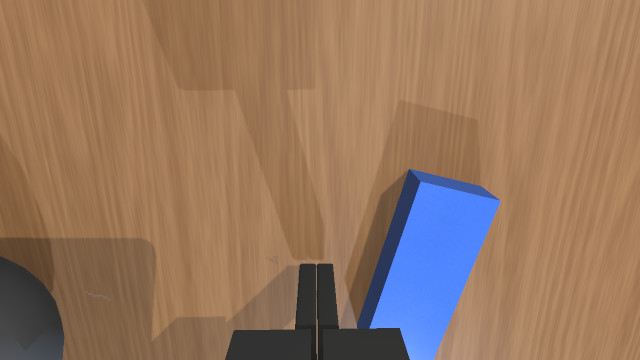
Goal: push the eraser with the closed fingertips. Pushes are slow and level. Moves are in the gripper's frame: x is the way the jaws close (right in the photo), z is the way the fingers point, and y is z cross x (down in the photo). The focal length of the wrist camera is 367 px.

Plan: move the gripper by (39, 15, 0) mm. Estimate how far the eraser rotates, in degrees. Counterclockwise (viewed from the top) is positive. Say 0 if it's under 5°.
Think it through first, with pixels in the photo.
The push goes from (316, 278) to (444, 320).
In the photo, it goes mostly right.
The center of mass is at (420, 270).
The push's line passes below the center of mass.
Pushing right, below the center of mass, turns it counterclockwise.
Answer: 49

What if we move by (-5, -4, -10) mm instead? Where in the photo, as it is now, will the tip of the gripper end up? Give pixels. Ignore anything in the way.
(299, 286)

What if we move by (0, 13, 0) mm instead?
(316, 316)
